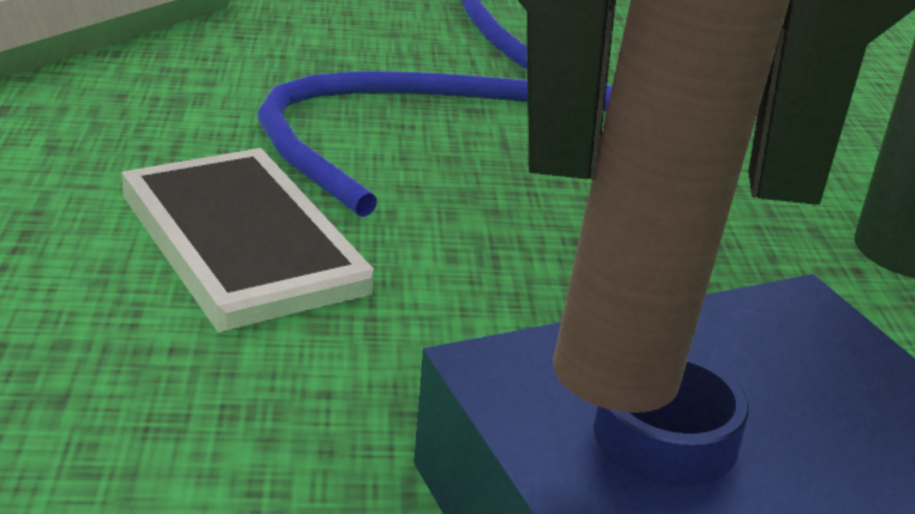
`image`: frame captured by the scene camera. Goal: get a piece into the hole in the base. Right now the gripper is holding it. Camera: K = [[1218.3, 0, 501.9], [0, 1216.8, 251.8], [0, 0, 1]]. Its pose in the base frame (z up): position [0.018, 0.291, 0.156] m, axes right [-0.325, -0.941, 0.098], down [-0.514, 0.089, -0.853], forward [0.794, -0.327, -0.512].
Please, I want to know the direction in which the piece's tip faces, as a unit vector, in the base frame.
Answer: [0.01, 0.05, -1.00]
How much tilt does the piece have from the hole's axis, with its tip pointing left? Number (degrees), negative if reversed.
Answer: +3
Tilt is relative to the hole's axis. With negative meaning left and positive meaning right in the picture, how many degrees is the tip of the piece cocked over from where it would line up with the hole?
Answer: -3°
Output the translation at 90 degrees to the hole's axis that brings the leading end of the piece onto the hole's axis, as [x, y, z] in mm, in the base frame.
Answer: [3.2, -13.5, 0.0]
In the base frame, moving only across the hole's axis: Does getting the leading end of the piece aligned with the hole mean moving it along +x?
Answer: Yes
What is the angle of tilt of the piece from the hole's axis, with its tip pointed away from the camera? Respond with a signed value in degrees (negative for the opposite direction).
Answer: -1
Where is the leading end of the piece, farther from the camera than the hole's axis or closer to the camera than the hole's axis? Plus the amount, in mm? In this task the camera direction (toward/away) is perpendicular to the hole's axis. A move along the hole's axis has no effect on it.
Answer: Closer, 10 mm
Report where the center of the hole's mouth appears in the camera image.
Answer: (675, 394)
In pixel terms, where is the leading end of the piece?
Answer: (616, 371)
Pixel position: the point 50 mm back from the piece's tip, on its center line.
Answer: (690, 72)
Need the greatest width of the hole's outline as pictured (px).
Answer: 124 px
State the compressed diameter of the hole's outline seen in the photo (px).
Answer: 72 px
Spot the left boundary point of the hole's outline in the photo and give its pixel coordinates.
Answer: (615, 381)
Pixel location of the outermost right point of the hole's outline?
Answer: (736, 407)
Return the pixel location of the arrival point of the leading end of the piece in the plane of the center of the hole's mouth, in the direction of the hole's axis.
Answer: (607, 417)
